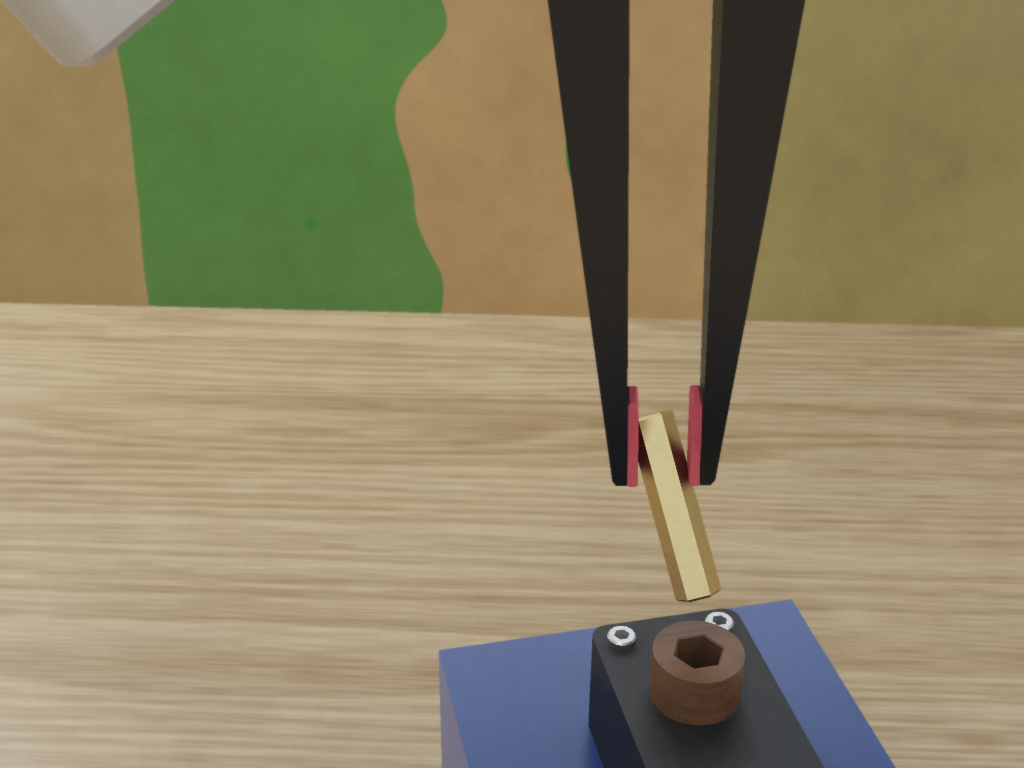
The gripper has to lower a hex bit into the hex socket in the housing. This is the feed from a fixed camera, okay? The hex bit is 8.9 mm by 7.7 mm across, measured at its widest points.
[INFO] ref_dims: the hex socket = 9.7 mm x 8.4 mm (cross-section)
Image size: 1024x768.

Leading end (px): [699, 596]
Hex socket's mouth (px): [698, 650]
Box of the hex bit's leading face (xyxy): [680, 591, 717, 602]
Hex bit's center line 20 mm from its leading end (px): [671, 495]
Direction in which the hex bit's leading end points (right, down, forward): [0.26, 0.96, -0.01]
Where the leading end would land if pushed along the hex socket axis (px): [695, 635]
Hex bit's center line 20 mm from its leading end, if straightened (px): [707, 511]

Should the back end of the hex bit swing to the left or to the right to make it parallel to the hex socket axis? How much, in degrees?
21° right

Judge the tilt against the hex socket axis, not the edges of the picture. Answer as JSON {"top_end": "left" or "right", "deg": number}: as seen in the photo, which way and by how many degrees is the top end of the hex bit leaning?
{"top_end": "left", "deg": 21}

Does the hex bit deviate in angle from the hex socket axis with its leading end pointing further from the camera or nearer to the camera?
Nearer

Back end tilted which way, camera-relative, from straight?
Away from the camera.

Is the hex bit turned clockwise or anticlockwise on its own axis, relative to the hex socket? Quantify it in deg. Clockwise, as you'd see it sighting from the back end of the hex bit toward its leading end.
15° clockwise

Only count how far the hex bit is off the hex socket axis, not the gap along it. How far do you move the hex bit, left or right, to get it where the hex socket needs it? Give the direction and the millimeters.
0.9 mm right

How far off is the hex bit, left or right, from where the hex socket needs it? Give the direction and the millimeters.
0.9 mm left

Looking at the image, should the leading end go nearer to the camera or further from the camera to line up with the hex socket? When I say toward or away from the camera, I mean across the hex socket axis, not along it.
Nearer

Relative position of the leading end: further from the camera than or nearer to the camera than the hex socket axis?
Further
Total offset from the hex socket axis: 4.4 mm
